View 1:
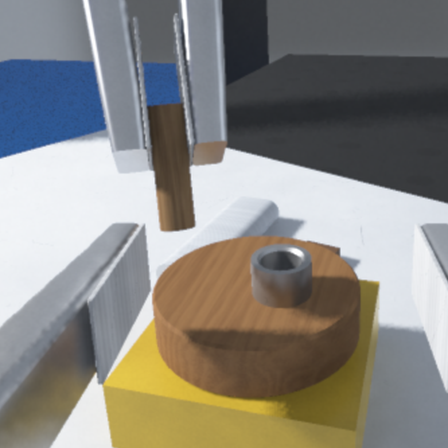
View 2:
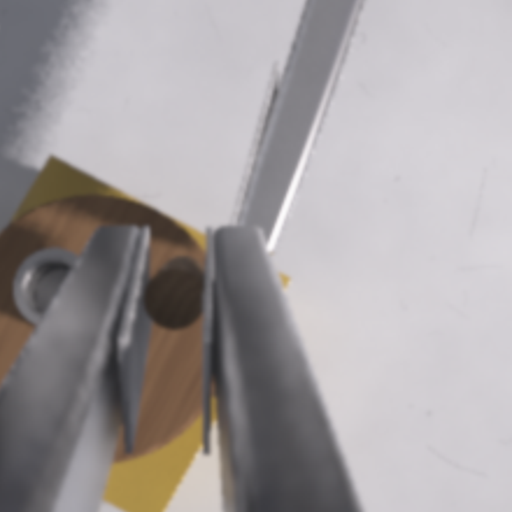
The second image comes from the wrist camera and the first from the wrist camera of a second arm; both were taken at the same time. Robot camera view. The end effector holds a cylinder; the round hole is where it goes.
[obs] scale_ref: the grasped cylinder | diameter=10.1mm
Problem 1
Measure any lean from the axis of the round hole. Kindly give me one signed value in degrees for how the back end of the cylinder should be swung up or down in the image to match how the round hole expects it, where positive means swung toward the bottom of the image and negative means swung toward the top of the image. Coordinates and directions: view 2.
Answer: -16°

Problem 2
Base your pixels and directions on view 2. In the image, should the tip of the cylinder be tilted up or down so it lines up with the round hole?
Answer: down

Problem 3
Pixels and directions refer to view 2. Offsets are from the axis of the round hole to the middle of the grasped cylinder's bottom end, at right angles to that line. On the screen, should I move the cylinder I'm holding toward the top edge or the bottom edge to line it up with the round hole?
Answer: top

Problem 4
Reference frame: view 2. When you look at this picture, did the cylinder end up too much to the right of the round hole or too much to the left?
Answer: right
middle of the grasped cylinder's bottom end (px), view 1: (177, 228)
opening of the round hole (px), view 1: (281, 258)
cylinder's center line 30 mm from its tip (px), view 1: (166, 121)
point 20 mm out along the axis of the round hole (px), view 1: (279, 196)
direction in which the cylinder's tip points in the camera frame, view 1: [0.09, 0.99, 0.06]
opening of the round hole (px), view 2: (53, 287)
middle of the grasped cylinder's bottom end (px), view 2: (183, 280)
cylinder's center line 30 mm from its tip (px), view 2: (175, 296)
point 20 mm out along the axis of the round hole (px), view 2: (34, 270)
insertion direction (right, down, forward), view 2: [0.07, 0.36, 0.93]
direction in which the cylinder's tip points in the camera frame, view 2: [0.08, 0.09, 0.99]
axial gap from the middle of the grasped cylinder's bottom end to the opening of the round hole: 13.8 mm
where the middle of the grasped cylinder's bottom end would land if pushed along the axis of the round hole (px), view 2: (185, 291)
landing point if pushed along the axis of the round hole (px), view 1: (182, 271)

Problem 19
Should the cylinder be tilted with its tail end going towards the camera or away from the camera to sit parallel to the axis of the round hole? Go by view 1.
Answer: towards

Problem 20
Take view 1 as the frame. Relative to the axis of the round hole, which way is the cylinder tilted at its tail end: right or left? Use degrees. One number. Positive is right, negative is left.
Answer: -2
